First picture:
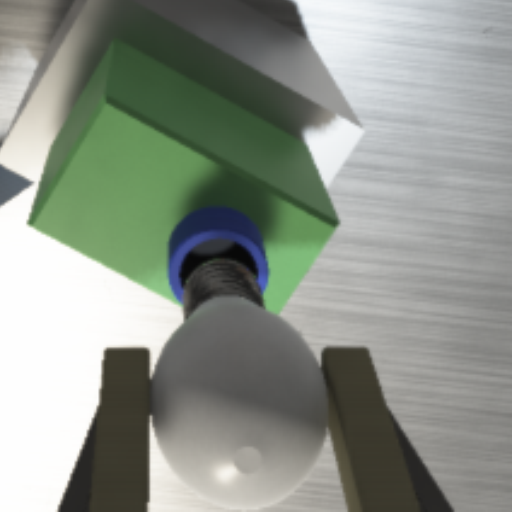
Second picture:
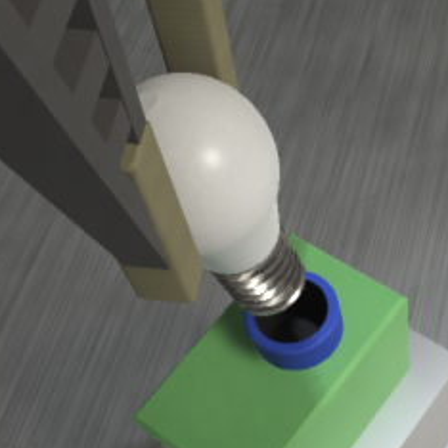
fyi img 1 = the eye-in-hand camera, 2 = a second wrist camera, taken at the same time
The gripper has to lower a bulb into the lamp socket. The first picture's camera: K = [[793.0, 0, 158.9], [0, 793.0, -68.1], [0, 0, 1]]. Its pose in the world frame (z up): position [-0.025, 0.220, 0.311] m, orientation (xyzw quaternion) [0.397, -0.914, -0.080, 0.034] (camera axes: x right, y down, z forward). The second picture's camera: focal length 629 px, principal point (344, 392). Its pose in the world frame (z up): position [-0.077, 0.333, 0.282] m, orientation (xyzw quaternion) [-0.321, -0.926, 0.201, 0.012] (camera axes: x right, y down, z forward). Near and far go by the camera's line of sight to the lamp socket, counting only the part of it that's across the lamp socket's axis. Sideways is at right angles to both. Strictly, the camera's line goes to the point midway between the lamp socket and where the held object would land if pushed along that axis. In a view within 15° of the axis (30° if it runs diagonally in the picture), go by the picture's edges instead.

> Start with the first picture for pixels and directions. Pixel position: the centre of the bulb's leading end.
(221, 297)
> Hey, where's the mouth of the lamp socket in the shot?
(218, 274)
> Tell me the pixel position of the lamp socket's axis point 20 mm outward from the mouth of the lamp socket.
(227, 350)
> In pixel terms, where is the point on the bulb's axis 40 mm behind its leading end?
(246, 454)
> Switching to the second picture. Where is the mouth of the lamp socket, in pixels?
(290, 309)
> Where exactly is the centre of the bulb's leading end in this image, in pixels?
(270, 283)
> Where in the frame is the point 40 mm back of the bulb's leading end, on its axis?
(149, 108)
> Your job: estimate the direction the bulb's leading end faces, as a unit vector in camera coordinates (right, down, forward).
[0.26, 0.38, 0.89]
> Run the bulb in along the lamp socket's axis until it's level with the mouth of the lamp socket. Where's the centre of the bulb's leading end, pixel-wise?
(280, 310)
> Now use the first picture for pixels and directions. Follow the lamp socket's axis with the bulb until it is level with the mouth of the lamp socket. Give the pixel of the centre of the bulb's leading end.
(217, 265)
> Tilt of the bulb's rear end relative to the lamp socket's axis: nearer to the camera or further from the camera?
nearer
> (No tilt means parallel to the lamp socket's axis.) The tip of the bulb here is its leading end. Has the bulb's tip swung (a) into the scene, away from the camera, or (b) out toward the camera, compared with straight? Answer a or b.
a
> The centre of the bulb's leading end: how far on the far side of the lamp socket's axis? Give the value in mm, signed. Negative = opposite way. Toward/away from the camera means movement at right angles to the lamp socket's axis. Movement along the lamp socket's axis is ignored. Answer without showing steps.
-2.0
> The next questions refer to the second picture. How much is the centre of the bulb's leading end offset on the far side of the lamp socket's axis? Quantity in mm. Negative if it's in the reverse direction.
0.7
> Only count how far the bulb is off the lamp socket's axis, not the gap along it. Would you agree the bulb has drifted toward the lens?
No
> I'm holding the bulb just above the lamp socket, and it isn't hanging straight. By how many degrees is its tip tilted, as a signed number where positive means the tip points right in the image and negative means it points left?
8°
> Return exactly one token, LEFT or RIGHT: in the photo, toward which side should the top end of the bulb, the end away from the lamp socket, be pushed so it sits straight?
RIGHT
